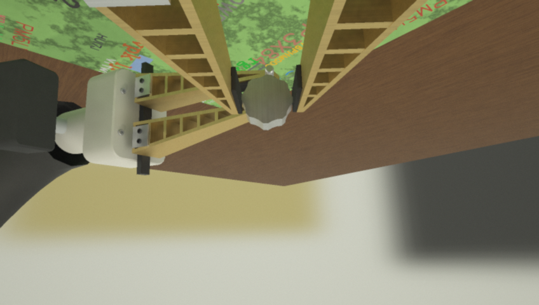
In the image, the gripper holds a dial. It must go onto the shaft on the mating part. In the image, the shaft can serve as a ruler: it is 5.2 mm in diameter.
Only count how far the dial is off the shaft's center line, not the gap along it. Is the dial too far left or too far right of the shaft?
left

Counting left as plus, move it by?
-1.2 mm

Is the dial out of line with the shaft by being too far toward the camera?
Yes
